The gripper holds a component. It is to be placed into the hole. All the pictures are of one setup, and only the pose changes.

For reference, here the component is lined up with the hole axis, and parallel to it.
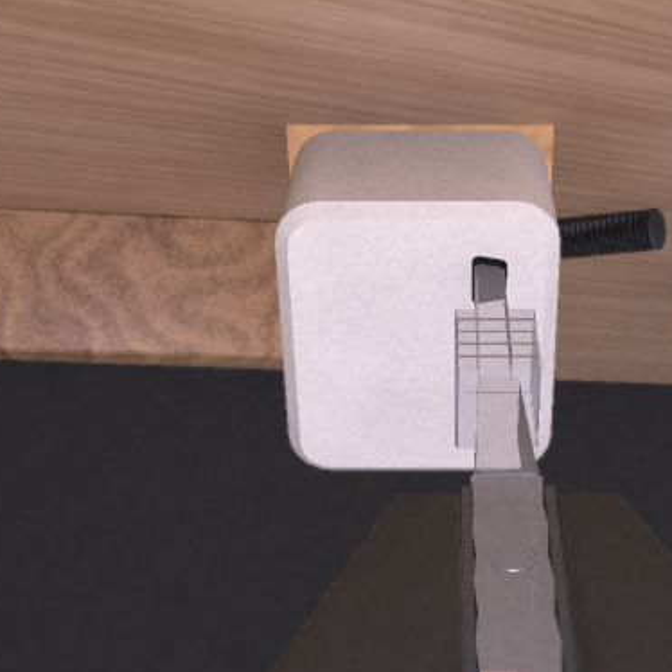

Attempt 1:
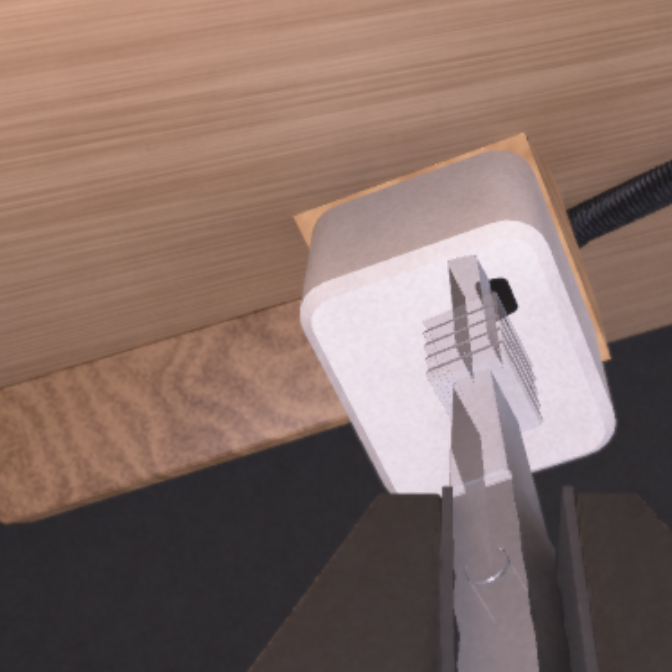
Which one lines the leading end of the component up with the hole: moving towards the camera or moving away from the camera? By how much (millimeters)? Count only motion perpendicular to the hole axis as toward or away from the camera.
9.5 mm away

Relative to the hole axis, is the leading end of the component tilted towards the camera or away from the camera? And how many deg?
1 degree towards

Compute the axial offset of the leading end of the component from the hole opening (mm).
9.7

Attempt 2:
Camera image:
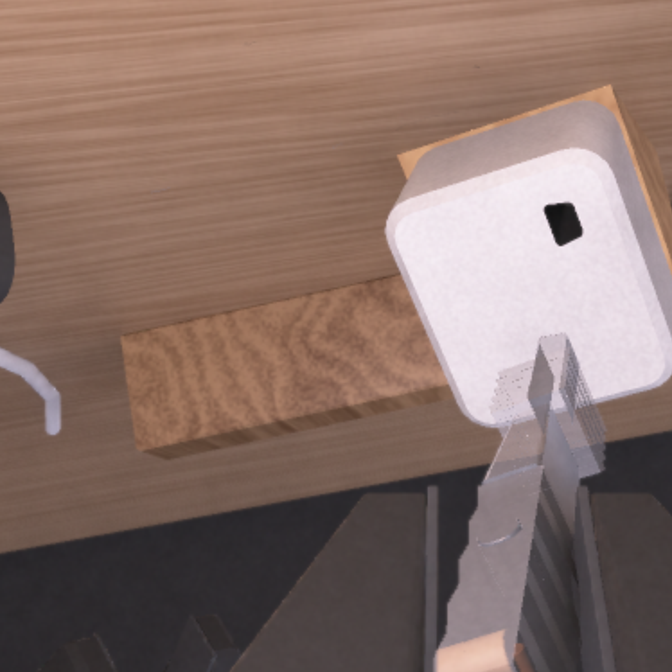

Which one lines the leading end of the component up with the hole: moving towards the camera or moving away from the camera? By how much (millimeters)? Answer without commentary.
6.1 mm towards

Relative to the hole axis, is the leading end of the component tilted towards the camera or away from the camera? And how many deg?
8 degrees away

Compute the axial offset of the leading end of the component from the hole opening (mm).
27.7
